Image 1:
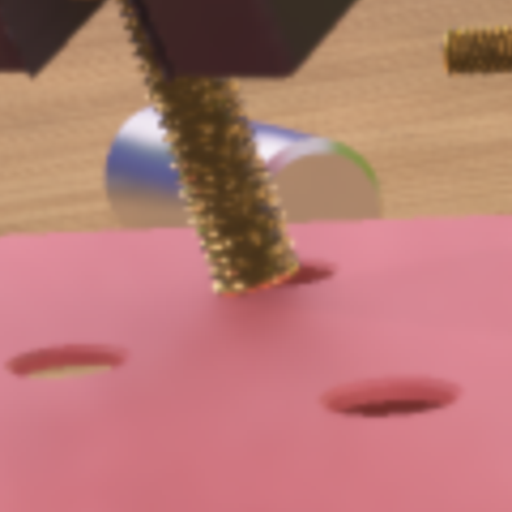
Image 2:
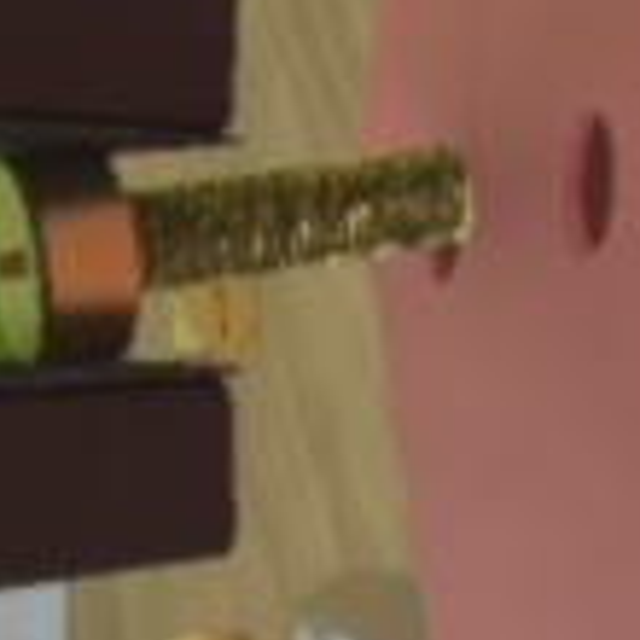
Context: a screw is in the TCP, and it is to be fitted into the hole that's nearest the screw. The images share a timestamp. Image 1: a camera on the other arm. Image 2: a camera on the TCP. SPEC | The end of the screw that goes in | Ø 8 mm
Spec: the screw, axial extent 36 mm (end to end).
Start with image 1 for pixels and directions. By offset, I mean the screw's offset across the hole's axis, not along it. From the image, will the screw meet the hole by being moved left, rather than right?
No
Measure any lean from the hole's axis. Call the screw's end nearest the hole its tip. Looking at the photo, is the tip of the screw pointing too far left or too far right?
It's pointing too far right.
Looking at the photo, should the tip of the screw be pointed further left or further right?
It should be pointed further left.
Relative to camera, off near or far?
Near
